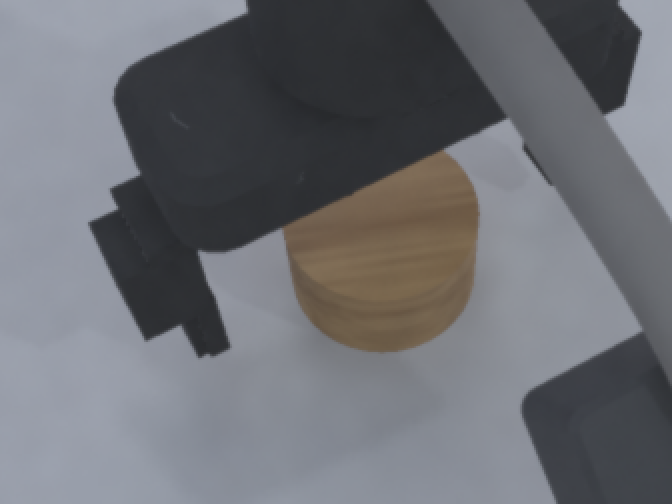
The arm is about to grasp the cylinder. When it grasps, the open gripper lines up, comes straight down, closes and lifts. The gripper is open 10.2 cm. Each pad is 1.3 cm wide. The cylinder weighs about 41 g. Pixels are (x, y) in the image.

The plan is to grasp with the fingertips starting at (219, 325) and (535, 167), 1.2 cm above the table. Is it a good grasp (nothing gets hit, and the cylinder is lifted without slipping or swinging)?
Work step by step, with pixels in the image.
Way in: clear.
The fingers overlap it by 1.9 cm from their tips.
Width at the pads: 5.2 cm
Once gripped, the pads press on it head-on.
Weight: about 41 g
Center of mass: (382, 242), 0.1 cm horizontally from the middle of where it's gripped
The pads can hold that.
Answer: Yes.
